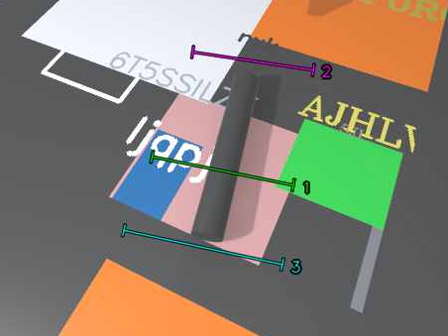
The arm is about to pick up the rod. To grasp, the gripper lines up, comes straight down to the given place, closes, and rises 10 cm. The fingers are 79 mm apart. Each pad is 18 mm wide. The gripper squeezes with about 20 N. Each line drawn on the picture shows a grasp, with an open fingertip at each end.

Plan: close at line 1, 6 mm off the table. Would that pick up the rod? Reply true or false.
true
